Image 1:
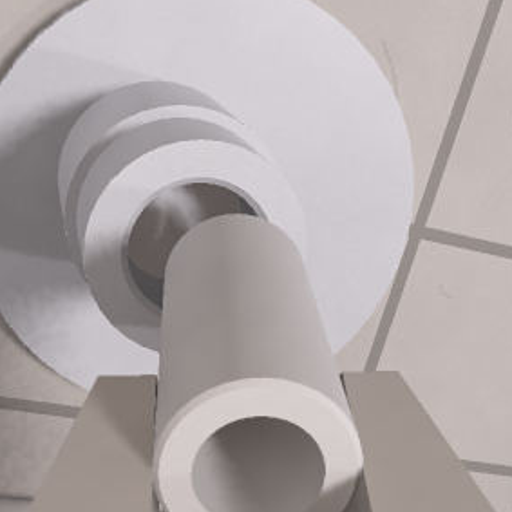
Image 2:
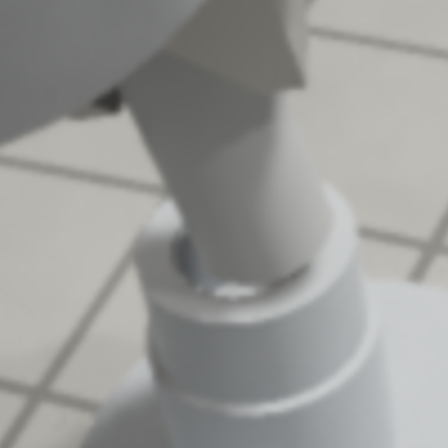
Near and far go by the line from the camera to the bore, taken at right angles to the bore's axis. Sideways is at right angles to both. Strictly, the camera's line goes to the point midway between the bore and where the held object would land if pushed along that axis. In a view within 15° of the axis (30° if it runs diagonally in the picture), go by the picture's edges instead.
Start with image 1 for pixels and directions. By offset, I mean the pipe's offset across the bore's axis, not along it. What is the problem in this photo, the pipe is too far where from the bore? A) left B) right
B

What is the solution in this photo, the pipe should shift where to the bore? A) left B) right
A

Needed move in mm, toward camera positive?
5.1 mm

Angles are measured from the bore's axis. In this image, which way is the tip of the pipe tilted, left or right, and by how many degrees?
Right, 9 degrees

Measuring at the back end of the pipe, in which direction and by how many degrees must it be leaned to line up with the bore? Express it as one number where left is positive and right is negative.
-9°

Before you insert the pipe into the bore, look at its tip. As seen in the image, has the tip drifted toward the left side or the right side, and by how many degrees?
The right side, 9 degrees
